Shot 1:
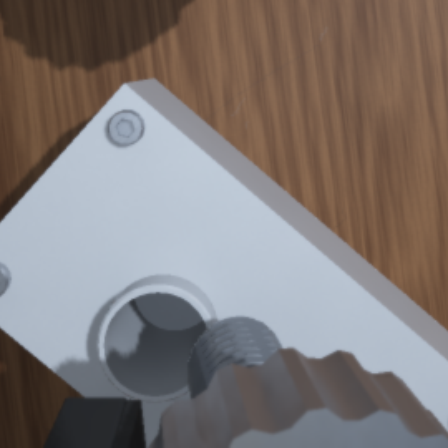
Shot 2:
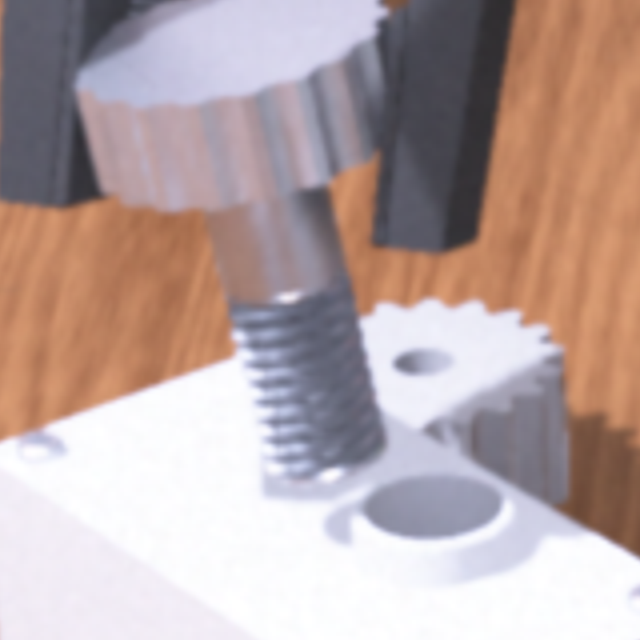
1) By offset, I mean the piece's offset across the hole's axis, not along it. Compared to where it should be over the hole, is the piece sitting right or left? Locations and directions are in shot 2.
left

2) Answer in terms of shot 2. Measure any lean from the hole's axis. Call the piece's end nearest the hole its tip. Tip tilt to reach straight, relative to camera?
3° away from the camera.

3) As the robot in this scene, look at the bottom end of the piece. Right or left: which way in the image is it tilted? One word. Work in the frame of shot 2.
right

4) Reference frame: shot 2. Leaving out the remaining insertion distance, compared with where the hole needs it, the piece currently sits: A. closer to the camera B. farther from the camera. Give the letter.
B

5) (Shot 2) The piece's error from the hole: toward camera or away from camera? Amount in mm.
Away from camera, 5 mm.
